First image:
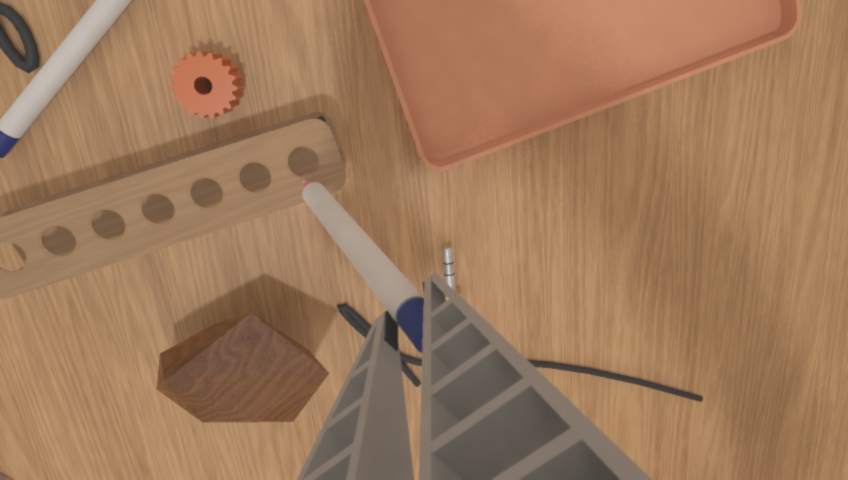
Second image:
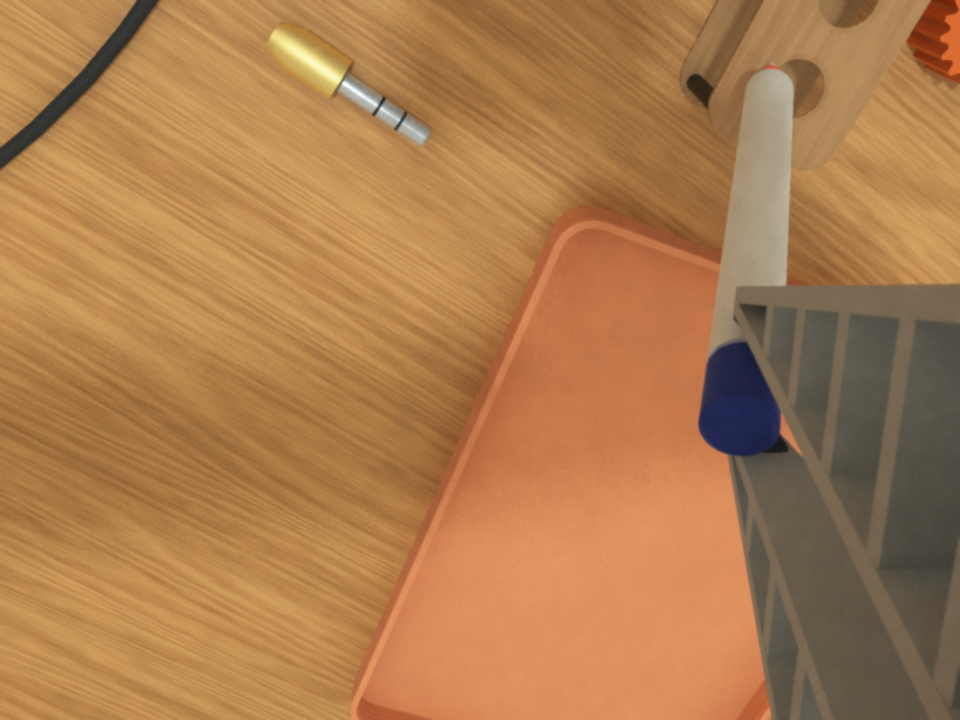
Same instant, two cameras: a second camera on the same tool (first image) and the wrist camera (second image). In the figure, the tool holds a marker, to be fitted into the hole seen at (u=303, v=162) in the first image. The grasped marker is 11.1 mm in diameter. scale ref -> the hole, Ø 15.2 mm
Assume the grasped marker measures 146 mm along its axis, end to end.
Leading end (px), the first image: [304, 181]
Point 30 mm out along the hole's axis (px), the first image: [298, 174]
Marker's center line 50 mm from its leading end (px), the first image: [333, 216]
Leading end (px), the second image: [771, 64]
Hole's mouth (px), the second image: [795, 89]
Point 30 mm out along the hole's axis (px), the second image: [834, 118]
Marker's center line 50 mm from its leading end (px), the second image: [764, 145]
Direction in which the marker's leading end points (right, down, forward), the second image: [0.26, -0.58, 0.77]
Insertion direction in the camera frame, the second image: [-0.01, -0.47, 0.88]
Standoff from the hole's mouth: 0.3 mm
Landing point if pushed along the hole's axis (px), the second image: [771, 64]
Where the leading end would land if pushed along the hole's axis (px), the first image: [304, 181]
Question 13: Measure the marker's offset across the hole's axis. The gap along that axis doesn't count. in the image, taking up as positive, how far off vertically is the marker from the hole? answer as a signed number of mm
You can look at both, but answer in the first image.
-9.6 mm
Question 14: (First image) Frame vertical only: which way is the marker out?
Toward the bottom
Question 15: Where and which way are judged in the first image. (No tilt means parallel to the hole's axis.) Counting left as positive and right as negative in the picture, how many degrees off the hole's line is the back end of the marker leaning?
-17°
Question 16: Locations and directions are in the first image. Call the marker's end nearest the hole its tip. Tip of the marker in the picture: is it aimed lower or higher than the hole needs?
higher
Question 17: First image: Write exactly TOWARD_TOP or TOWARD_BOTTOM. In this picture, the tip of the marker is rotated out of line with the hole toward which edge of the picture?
TOWARD_TOP
